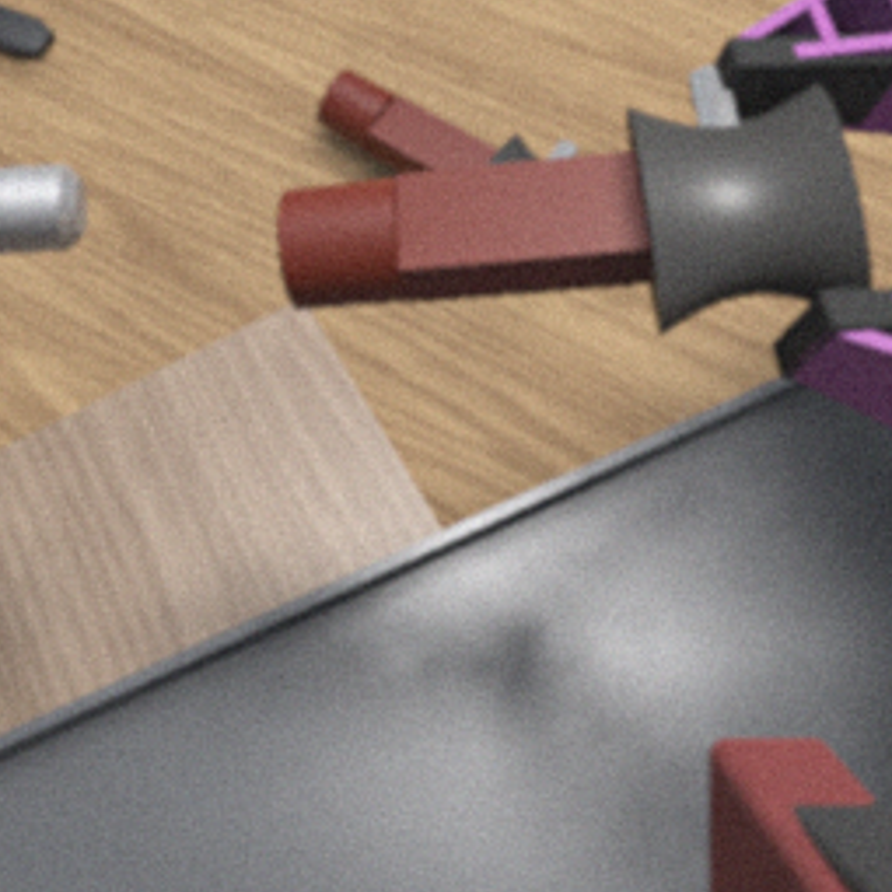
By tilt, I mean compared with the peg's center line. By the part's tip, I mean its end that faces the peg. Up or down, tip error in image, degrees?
Down 3°
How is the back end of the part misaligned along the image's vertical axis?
Tilted up
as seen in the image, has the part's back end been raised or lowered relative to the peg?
it's been raised.
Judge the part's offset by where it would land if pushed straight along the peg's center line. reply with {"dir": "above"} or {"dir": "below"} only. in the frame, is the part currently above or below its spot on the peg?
{"dir": "below"}
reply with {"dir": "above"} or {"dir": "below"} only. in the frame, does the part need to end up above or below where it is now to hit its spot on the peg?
{"dir": "above"}
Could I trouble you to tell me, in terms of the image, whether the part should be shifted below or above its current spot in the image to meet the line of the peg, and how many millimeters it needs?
Above, 7.4 mm
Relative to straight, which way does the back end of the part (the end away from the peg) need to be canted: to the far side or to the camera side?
Far side
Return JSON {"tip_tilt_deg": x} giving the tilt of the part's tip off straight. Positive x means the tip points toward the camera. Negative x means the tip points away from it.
{"tip_tilt_deg": -11}
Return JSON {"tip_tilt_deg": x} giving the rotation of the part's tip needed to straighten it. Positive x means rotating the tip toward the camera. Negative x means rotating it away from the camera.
{"tip_tilt_deg": 11}
